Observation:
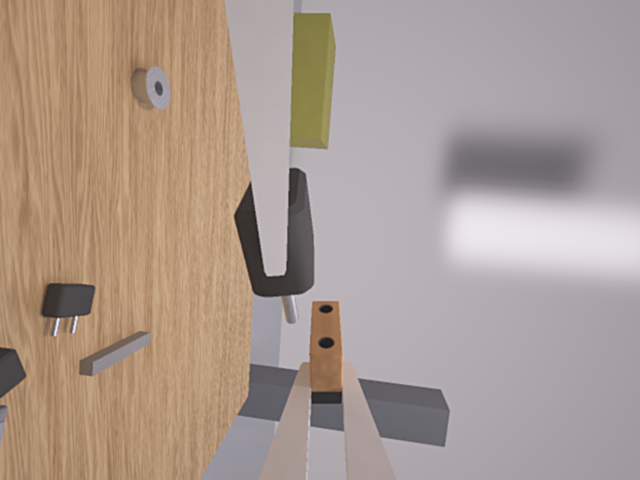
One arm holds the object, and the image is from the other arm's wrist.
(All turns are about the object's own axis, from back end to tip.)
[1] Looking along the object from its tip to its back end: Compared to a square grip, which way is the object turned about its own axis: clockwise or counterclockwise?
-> Counterclockwise
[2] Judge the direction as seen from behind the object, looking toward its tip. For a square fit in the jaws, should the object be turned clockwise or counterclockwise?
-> Counterclockwise
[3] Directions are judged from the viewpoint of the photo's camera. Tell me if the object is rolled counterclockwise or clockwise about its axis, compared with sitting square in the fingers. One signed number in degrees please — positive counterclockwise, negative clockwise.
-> -9
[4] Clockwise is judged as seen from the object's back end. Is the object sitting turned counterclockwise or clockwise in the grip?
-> Clockwise
